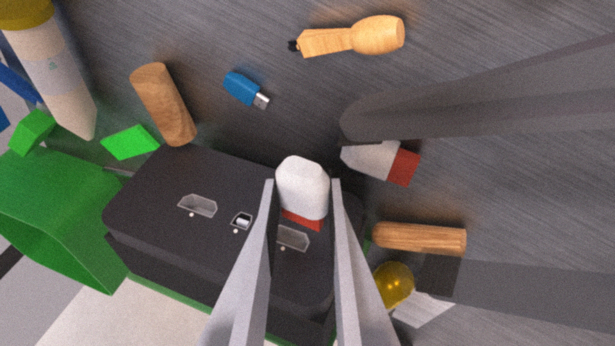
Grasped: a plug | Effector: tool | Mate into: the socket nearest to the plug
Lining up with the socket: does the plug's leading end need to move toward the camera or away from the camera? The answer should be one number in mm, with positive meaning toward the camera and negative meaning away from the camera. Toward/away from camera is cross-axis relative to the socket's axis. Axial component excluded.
0.5
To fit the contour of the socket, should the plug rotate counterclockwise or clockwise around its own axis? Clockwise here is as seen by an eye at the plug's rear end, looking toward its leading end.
Counterclockwise
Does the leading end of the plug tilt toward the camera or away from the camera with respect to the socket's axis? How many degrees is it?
1 degree toward
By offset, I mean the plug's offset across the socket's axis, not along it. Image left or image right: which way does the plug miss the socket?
Image right
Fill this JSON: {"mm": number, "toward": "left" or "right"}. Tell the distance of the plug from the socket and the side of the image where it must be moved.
{"mm": 8.3, "toward": "left"}
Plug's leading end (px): (304, 218)
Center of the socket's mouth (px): (288, 237)
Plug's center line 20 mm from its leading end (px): (303, 191)
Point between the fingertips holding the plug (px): (303, 190)
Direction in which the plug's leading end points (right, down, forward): [0.02, 0.66, 0.75]
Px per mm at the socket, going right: 2.0
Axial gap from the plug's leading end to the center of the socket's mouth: 14.8 mm
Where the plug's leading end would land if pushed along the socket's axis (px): (305, 234)
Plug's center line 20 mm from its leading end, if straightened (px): (302, 192)
